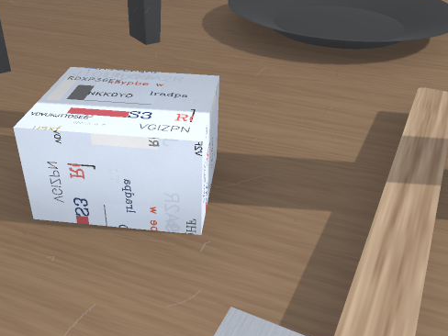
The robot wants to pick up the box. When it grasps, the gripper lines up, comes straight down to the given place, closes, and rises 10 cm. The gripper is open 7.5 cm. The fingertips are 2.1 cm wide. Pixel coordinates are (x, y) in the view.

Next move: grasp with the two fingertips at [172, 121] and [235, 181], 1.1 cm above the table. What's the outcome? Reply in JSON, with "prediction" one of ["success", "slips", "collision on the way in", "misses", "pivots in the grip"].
{"prediction": "slips"}
